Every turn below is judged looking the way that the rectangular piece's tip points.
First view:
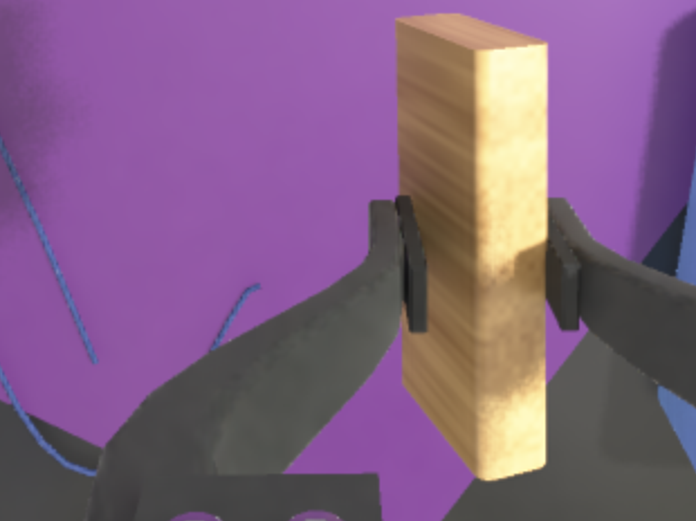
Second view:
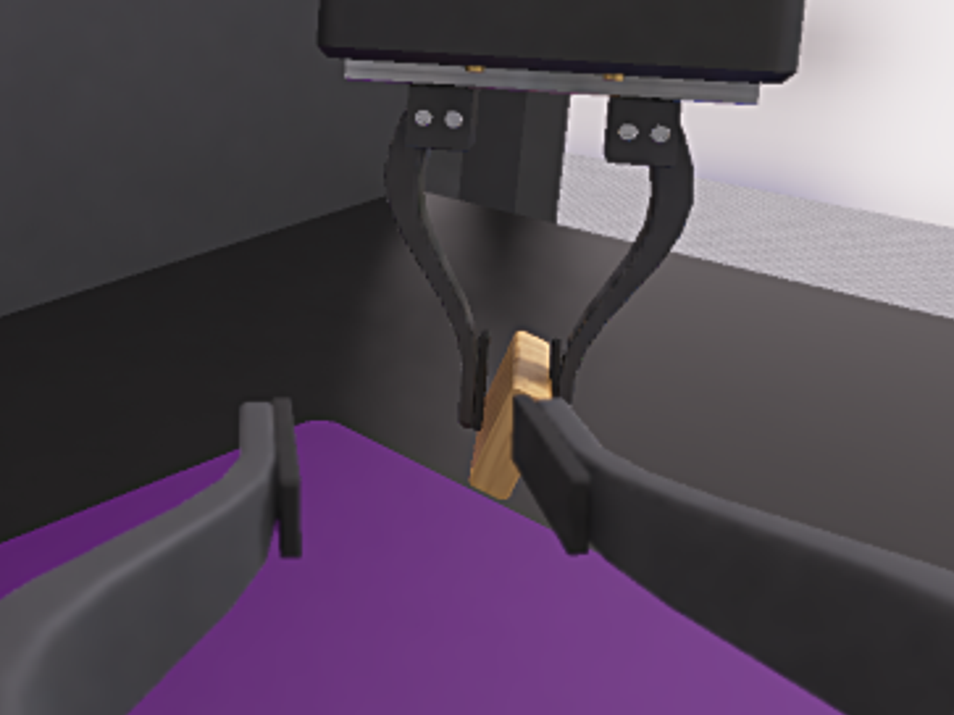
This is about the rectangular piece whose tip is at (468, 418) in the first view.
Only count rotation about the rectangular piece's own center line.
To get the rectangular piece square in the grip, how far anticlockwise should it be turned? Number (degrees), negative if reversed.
-19
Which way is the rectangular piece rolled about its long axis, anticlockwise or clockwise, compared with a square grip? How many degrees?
19° anticlockwise
